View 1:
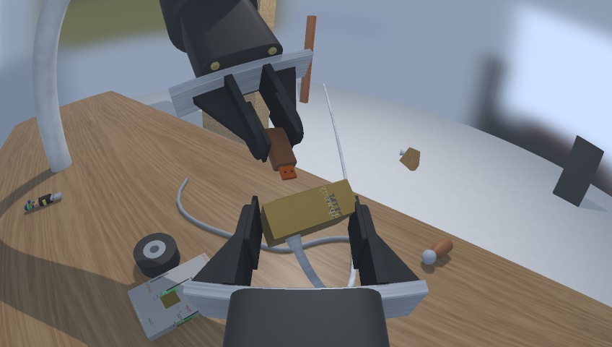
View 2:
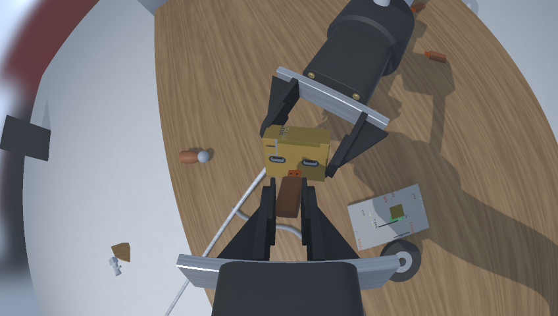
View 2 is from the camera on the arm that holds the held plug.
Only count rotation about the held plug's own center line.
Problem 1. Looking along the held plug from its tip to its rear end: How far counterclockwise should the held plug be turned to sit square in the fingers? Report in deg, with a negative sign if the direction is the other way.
12

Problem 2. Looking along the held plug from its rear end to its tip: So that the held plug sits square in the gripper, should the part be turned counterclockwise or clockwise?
clockwise

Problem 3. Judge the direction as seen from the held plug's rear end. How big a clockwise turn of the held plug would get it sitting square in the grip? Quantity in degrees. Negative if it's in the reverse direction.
12

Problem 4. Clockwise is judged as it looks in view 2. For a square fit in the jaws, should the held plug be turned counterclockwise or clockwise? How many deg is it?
clockwise, 12°
